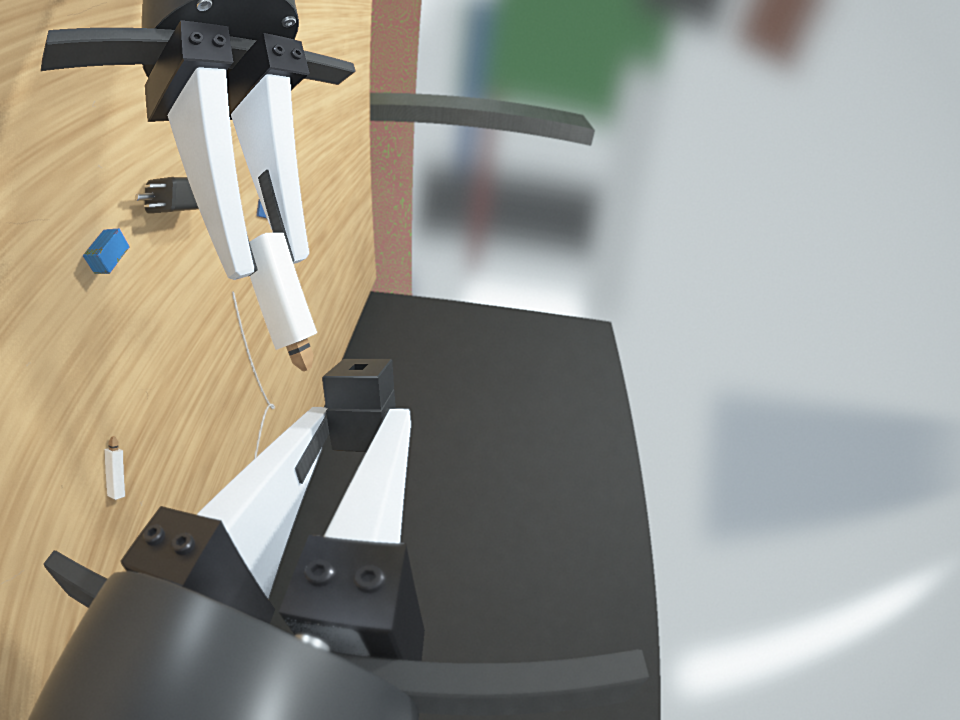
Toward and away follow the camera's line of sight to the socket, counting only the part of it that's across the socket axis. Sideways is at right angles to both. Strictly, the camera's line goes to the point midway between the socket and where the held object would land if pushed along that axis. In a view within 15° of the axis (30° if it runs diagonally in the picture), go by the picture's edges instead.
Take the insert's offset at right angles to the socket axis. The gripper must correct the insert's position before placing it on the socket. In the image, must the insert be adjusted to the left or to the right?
To the right

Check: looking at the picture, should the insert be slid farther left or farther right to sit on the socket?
Farther right

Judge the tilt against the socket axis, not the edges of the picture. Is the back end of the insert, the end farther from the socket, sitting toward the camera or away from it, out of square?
Away from it

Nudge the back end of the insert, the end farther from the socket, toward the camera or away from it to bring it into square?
Toward the camera

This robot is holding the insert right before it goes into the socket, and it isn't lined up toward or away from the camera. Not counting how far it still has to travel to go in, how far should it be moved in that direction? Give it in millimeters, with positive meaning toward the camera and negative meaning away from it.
-2.4 mm

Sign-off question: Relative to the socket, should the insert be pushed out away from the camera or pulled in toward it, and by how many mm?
Out away from the camera, 2.4 mm

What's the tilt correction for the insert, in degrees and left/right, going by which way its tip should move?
16° left
